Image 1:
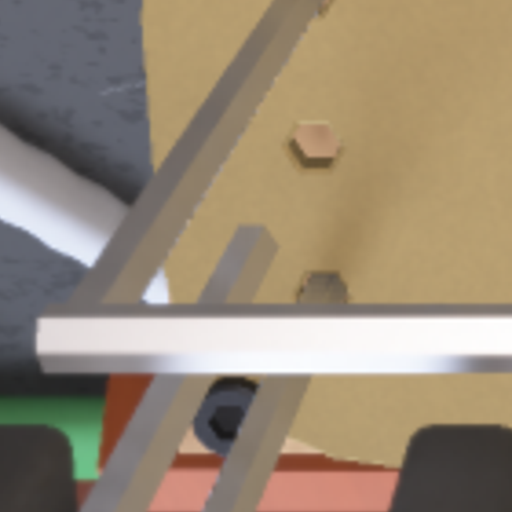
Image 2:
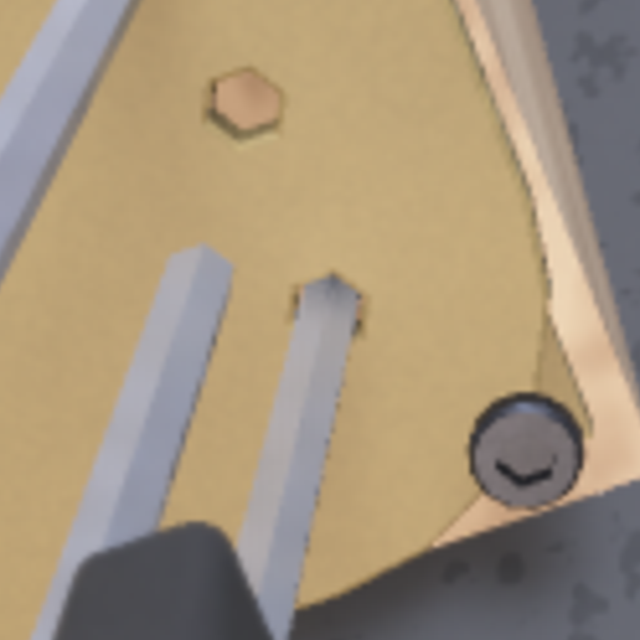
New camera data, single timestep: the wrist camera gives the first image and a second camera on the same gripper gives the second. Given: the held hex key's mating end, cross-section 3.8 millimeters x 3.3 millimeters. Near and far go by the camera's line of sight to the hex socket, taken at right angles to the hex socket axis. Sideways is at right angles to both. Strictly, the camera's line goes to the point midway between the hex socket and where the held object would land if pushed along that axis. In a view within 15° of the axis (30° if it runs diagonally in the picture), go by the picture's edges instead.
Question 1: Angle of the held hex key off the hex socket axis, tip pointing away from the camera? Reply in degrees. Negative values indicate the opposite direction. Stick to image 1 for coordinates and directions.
1

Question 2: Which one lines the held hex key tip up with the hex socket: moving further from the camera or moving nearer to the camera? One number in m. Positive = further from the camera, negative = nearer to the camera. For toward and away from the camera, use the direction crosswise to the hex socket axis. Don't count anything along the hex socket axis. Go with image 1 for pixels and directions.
0.0011

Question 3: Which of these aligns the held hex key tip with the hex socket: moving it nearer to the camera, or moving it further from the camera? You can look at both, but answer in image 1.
Further

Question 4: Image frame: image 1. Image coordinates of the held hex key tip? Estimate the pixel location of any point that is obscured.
[253, 245]

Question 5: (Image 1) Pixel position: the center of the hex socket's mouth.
[313, 147]

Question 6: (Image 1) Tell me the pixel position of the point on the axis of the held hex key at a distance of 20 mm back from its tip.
[193, 360]

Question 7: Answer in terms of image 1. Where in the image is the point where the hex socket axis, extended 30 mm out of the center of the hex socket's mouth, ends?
[236, 295]

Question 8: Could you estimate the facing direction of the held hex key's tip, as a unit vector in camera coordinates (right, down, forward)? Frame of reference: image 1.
[-0.01, -0.27, 0.96]

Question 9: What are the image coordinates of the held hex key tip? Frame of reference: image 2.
[200, 275]

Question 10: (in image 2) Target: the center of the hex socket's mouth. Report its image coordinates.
[243, 109]

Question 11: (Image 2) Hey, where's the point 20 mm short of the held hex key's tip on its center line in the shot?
[144, 442]

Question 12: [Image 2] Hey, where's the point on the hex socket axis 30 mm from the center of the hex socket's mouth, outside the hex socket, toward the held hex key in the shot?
[176, 298]

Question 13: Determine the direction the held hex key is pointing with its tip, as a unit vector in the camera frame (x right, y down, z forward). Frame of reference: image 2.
[0.00, -0.31, 0.95]

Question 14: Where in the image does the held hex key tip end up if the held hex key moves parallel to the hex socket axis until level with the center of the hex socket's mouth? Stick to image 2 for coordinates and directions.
[251, 128]

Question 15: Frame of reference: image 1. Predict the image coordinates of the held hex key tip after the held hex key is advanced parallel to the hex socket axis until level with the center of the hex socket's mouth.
[313, 133]
